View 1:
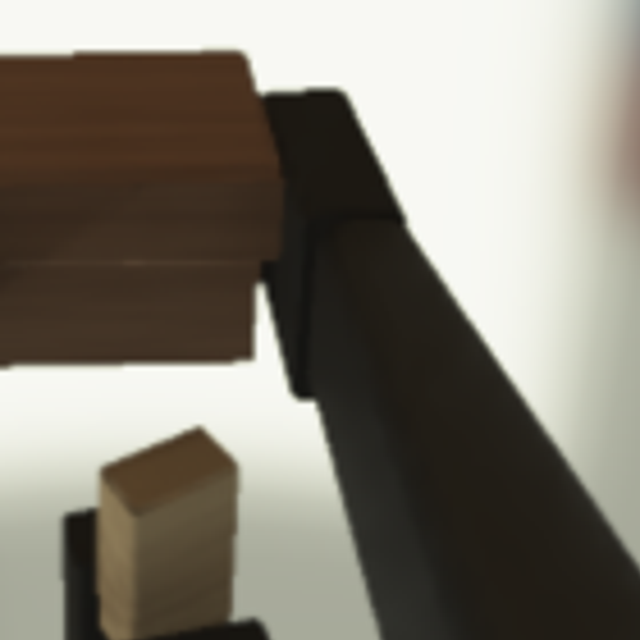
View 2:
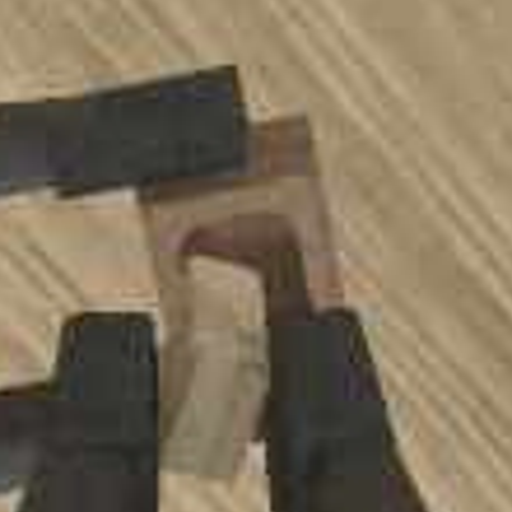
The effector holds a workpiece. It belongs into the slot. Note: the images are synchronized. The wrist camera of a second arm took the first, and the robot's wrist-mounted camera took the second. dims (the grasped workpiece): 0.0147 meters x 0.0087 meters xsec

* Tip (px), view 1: [169, 464]
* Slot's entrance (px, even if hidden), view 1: [104, 297]
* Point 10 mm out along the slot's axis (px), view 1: [104, 369]
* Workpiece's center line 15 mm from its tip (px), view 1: [167, 559]
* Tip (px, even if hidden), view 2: [208, 315]
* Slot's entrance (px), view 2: [247, 293]
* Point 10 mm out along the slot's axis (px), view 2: [251, 324]
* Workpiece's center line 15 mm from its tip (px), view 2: [211, 372]
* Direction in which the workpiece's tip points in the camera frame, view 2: [-0.01, -0.42, 0.91]
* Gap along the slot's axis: 20.2 mm
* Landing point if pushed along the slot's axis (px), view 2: [205, 252]
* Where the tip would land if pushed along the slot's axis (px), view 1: [172, 321]
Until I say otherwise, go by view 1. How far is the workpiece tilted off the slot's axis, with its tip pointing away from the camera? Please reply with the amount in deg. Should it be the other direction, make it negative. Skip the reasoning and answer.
0
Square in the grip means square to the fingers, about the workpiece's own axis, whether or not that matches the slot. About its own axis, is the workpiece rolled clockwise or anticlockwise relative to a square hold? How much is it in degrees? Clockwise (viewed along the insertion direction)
17° clockwise
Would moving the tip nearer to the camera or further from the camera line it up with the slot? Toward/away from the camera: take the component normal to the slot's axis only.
Further
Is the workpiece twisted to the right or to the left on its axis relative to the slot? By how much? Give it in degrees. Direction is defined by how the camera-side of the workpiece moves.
28° right
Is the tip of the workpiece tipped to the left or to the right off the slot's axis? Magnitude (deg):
0°
